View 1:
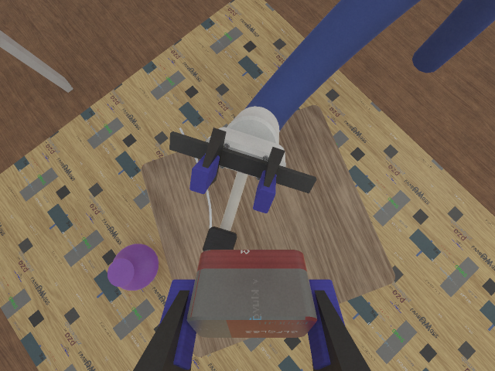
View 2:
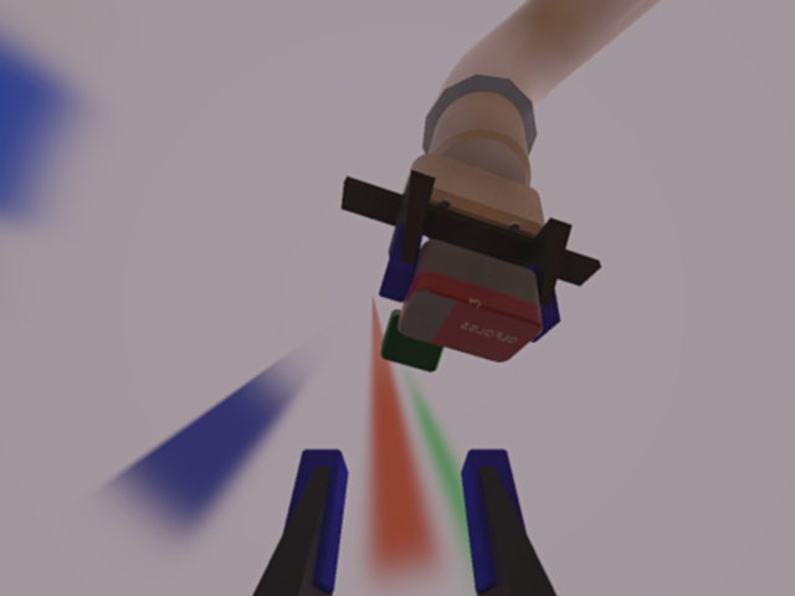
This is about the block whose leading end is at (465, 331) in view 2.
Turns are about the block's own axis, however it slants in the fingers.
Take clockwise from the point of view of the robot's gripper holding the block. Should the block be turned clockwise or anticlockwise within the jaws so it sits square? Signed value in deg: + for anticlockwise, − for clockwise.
0
